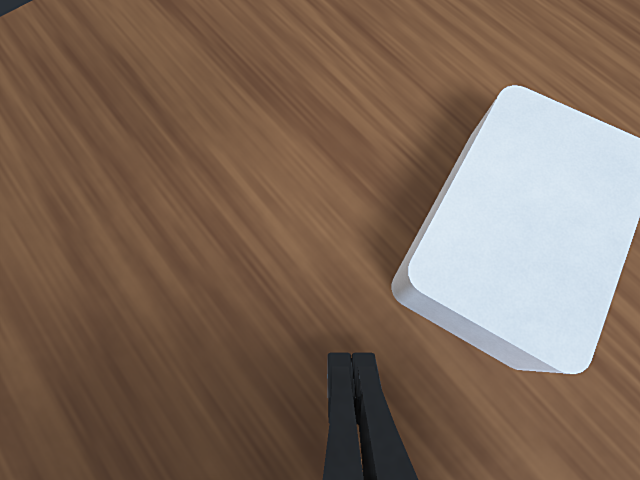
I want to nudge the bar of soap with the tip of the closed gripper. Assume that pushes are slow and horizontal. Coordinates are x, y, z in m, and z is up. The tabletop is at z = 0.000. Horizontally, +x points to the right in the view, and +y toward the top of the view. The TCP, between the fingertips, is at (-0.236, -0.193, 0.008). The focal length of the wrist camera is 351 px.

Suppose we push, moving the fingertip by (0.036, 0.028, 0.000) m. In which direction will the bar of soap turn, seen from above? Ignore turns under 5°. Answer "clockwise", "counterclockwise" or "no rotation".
no rotation

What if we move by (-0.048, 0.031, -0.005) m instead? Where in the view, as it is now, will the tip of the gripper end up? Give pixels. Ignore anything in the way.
(210, 270)

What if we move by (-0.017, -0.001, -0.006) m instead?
(297, 369)
